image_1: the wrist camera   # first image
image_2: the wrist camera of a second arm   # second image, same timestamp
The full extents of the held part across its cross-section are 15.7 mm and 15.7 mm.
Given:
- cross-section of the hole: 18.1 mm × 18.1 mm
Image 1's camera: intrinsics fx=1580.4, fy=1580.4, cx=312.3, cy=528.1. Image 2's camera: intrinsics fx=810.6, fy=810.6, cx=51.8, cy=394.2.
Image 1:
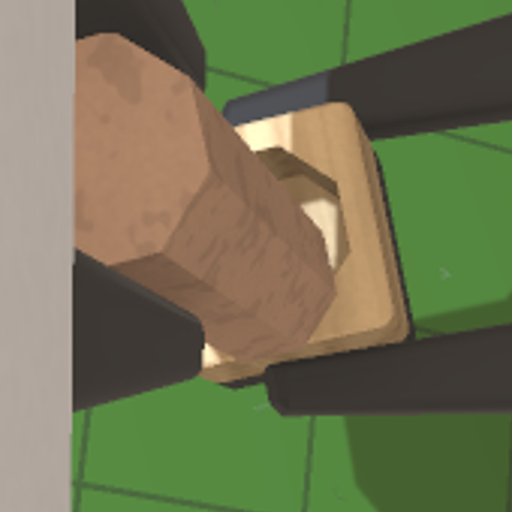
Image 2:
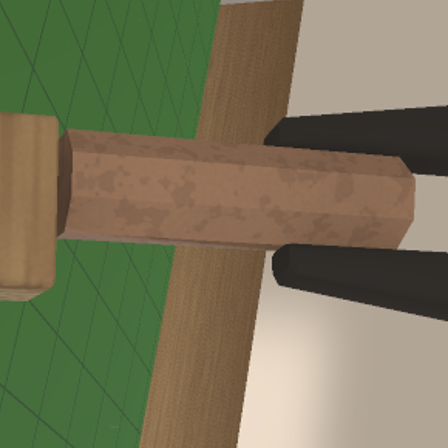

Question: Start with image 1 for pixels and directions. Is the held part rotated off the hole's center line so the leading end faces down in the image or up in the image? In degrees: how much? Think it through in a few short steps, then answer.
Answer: Leading end at (257, 282)
50 mm back along its center line: (119, 174)
If it were straight, that would be at (119, 176)
The difference has a component of 1.9 px up in the image
At about 13.69 px/mm, that's 1.9 / 13.69 = 0.1 mm
Its back end leans asin(0.1 / 50) = 0° that way
=> 0°
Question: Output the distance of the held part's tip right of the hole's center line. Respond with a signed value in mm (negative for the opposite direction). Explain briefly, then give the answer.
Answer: Leading end at (257, 282), hole at (261, 236)
Gap along the axis ≈ 3.2 mm
Pushed straight in, it lands at (263, 287)
Its miss has a component of 2.5 px right
Scale that way ≈ 9.24 px/mm
Offset = 2.5 / 9.24 = 0.3 mm
=> +0.3
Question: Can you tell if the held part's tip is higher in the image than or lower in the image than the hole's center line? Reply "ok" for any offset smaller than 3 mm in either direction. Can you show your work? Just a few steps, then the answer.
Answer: Leading end at (257, 282), hole at (261, 236)
Gap along the axis ≈ 3.2 mm
Pushed straight in, it lands at (263, 287)
Its miss has a component of 50.9 px down in the image
Scale that way ≈ 9.42 px/mm
Offset = 50.9 / 9.42 = 5.4 mm
=> lower
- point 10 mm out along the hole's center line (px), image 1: (241, 218)
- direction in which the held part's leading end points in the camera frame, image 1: [0.17, 0.00, 0.99]
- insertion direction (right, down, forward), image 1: [0.17, 0.00, 0.99]
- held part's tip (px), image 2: (61, 184)
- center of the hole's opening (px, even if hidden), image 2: (41, 216)
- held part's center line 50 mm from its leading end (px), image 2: (350, 205)
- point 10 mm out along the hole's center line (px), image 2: (104, 220)
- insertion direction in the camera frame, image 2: [-0.98, -0.02, -0.19]
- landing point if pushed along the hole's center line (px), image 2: (41, 183)
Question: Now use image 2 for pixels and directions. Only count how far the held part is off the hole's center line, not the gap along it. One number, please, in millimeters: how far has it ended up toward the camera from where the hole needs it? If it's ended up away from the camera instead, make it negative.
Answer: -2.0 mm
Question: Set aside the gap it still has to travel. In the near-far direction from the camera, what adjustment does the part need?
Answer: Move it nearer the camera.
